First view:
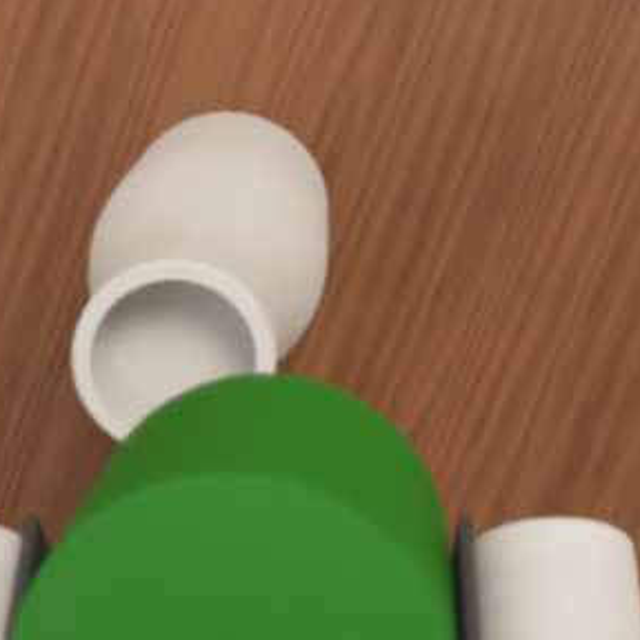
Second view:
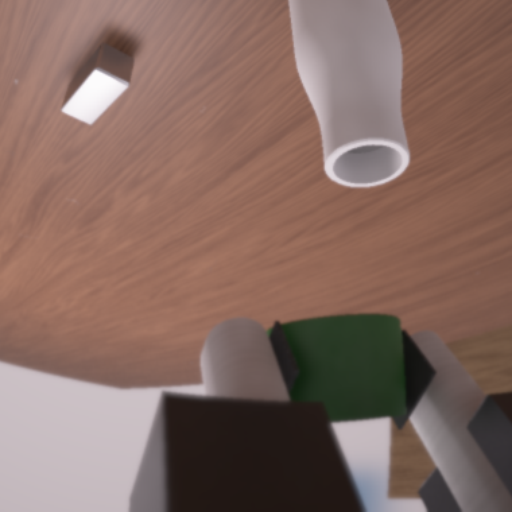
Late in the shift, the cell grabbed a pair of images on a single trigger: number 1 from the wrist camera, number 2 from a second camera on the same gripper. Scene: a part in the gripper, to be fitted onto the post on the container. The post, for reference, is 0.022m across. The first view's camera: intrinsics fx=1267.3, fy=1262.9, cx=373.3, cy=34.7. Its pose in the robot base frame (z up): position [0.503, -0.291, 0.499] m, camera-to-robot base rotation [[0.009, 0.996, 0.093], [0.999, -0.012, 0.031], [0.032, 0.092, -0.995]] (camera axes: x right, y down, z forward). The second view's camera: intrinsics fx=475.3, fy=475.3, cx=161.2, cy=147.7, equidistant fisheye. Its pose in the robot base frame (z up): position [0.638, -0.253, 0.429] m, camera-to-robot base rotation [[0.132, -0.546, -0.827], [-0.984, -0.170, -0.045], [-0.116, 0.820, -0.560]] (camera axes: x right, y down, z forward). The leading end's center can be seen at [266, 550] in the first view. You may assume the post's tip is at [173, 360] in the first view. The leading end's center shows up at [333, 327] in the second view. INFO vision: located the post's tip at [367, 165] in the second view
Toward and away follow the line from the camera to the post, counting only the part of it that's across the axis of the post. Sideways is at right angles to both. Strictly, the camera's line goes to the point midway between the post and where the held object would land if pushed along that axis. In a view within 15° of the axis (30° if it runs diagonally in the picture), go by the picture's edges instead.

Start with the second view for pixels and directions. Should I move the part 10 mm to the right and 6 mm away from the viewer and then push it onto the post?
No. Swing the part's back end 4 deg toward the viewer, pivoting on its leading end. Then make that move, and slide it straight on.
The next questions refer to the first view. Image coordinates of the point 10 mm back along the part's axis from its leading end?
[249, 617]
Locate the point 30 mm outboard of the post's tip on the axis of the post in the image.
[129, 483]
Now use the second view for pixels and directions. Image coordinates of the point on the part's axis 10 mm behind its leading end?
[334, 376]
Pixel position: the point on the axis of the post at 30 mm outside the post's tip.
[380, 280]
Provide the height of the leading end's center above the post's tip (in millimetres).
41
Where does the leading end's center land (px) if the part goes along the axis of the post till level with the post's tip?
[324, 156]
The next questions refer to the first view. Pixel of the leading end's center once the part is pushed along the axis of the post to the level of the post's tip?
[286, 360]
